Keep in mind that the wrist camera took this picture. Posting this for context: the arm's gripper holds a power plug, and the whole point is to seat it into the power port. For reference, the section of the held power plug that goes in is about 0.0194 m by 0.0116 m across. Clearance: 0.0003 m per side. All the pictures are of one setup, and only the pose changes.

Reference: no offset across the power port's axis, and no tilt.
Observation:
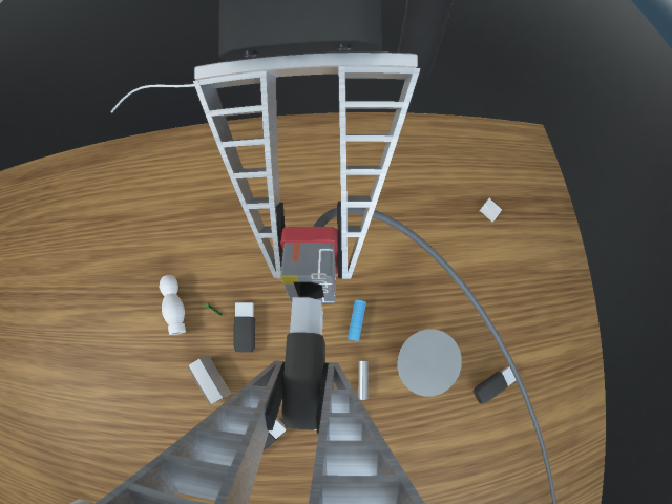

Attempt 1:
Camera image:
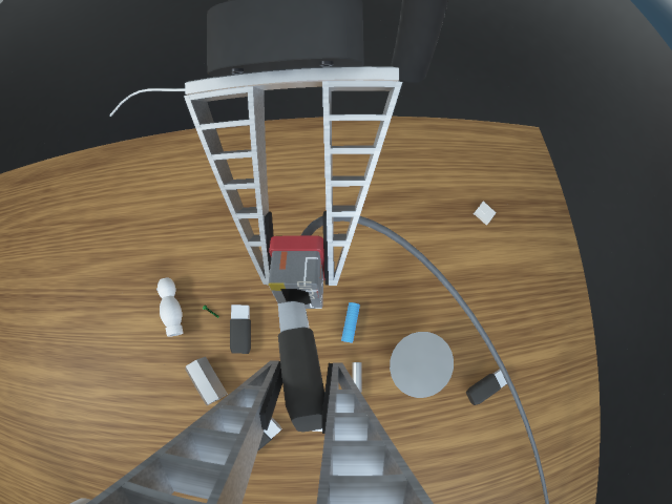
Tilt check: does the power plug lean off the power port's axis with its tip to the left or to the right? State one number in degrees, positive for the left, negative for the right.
9
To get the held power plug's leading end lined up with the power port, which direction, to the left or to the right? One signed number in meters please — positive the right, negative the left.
0.0008
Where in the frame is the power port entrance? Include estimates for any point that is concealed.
(297,297)
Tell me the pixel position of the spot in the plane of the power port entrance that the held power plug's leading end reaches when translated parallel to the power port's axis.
(295,298)
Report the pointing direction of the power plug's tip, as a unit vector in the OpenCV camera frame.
[-0.18, -0.66, 0.73]
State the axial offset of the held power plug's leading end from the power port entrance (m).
0.0078 m

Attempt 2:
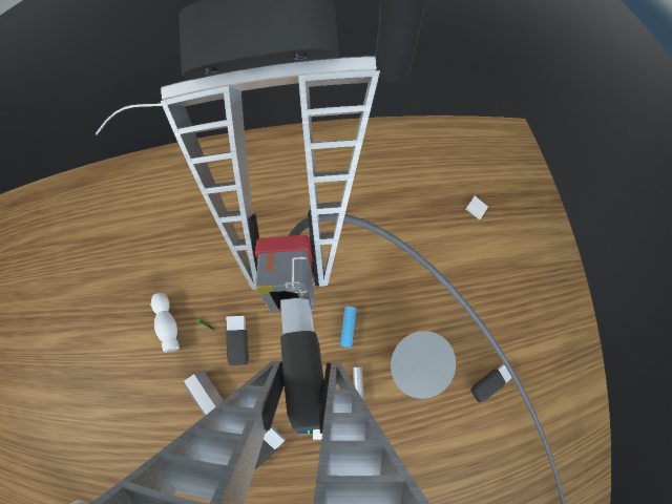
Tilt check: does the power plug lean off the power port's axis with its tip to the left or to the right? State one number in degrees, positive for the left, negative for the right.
5
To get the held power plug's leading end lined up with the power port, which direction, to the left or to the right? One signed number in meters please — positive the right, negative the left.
-0.0048
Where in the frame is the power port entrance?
(286,300)
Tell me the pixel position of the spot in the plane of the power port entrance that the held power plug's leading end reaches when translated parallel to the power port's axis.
(297,300)
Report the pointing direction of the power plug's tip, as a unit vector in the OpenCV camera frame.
[-0.14, -0.82, 0.56]
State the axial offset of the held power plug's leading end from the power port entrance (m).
0.0036 m

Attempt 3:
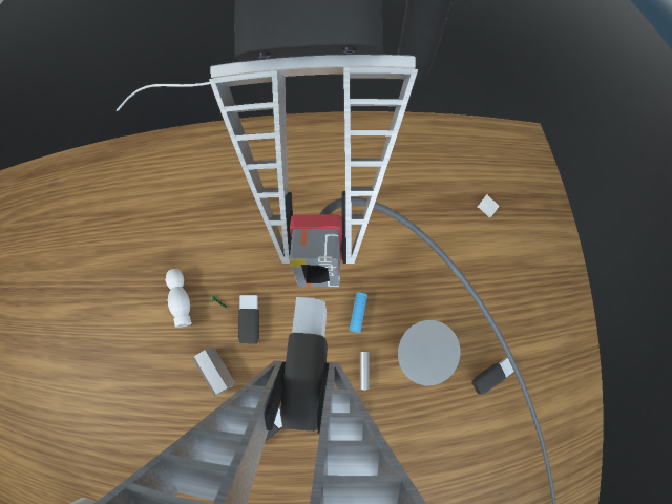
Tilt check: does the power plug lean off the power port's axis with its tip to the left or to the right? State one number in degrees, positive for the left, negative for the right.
-3
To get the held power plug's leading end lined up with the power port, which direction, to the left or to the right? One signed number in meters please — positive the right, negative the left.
0.0009
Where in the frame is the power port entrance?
(316,274)
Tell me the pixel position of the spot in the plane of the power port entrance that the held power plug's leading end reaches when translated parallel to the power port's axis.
(314,267)
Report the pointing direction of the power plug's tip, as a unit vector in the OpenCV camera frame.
[0.07, -0.87, 0.48]
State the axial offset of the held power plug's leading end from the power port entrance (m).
0.0189 m

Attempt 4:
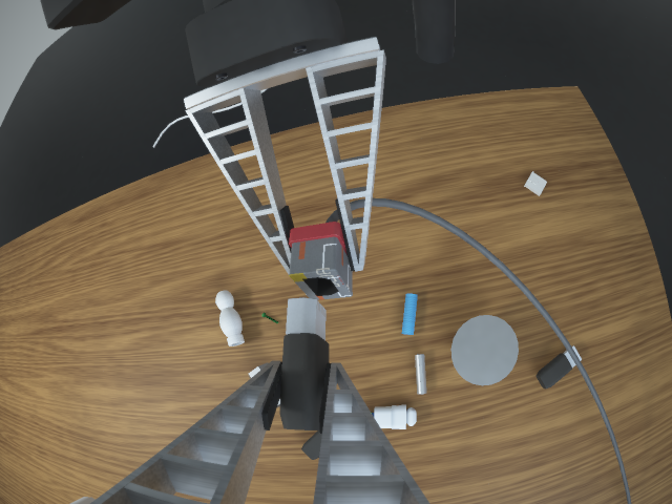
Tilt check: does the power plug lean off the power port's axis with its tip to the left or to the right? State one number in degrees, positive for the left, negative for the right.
1
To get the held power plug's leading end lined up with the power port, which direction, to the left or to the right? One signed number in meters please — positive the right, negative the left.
0.0056
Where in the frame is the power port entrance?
(322,286)
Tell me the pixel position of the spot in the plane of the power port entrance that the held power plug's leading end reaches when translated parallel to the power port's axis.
(310,283)
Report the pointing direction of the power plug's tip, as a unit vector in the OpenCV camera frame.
[0.01, -0.87, 0.49]
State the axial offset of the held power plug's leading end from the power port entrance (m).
0.0108 m

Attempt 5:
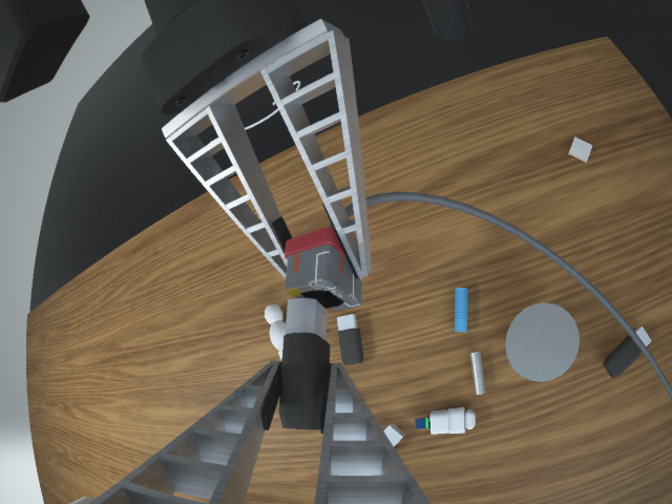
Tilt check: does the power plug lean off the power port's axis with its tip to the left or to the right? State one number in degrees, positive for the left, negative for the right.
0
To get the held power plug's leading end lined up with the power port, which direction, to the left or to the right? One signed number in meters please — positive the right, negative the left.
0.0064
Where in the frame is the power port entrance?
(324,299)
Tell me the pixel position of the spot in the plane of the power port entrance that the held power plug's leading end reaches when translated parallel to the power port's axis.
(309,303)
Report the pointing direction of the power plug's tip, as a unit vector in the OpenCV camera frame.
[0.02, -0.86, 0.50]
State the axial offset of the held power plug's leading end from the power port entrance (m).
0.0012 m

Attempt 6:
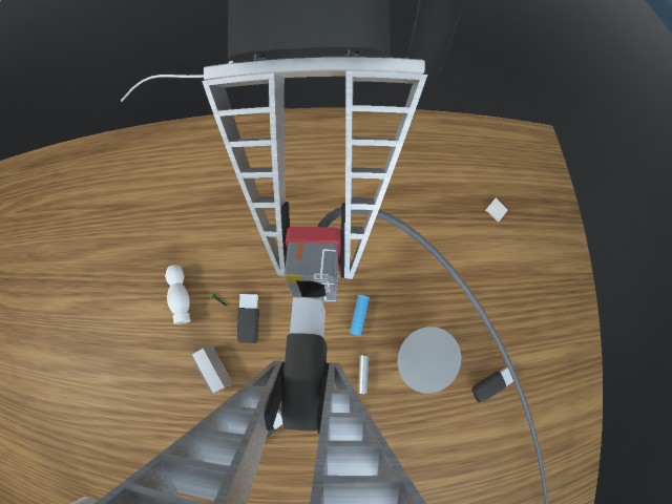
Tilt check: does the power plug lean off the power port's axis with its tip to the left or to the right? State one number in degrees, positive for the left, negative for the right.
1
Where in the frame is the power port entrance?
(312,289)
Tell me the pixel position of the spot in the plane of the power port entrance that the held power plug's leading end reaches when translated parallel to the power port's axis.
(312,285)
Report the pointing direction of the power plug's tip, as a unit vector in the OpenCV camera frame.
[0.04, -0.88, 0.47]
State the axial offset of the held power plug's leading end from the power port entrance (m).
0.0093 m

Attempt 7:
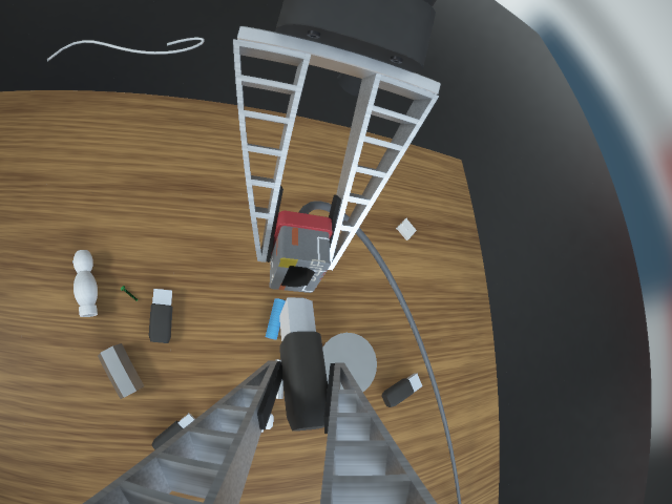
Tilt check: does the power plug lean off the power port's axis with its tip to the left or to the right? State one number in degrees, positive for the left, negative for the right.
5
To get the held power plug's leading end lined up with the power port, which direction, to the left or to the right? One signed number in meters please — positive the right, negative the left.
0.0011
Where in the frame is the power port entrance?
(298,277)
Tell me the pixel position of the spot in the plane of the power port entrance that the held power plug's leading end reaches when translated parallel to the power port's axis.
(295,281)
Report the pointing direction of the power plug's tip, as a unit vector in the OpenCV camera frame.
[-0.14, -0.83, 0.54]
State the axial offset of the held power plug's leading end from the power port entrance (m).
0.0125 m
